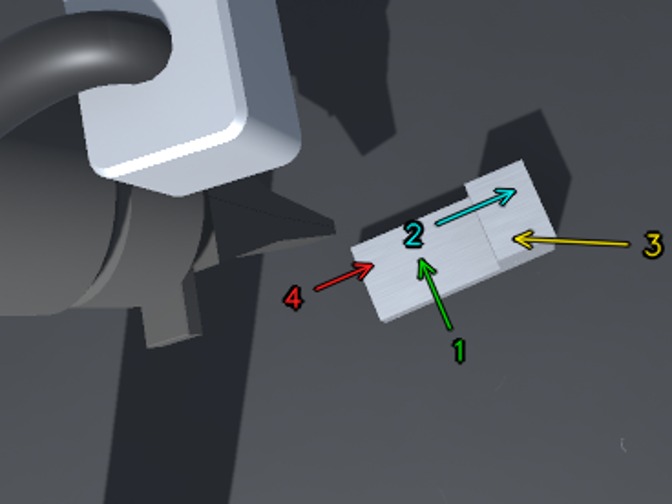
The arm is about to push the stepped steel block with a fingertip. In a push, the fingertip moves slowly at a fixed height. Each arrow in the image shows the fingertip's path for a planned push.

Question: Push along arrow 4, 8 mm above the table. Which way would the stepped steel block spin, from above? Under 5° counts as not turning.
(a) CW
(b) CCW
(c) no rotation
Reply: c
